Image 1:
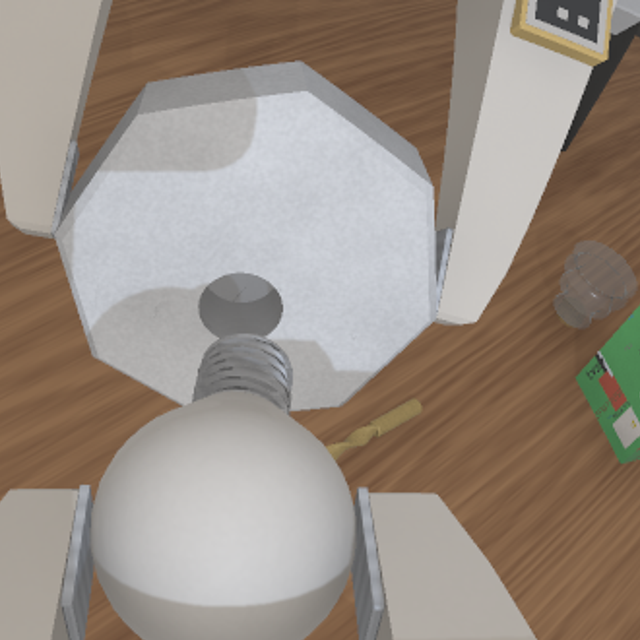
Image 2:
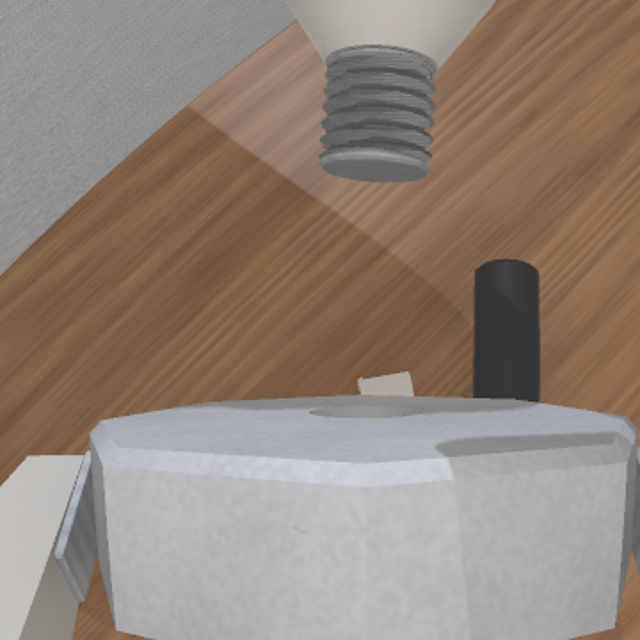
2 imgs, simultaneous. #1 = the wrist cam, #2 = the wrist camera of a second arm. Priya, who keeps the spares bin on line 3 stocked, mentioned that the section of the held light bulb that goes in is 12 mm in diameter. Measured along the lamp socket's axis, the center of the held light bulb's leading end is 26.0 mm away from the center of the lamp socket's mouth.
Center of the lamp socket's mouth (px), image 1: (240, 308)
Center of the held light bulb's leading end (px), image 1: (246, 369)
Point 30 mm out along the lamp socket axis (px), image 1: (238, 437)
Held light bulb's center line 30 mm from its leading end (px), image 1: (220, 549)
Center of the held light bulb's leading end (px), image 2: (374, 171)
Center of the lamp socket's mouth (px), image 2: (366, 411)
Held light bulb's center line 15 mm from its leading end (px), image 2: (383, 40)
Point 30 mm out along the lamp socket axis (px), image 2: (363, 151)
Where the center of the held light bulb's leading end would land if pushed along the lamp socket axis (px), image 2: (377, 419)
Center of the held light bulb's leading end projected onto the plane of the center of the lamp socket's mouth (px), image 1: (246, 264)
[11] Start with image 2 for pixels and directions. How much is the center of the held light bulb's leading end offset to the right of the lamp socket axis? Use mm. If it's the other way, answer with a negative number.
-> +1.2
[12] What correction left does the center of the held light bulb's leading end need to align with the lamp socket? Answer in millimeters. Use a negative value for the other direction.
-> +1.2
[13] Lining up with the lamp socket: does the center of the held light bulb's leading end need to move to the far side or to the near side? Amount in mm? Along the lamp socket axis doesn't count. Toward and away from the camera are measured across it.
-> Far side, 8.0 mm
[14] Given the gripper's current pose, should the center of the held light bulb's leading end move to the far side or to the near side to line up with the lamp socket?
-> Far side
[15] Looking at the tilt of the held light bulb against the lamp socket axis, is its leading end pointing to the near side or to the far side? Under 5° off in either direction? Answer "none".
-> none
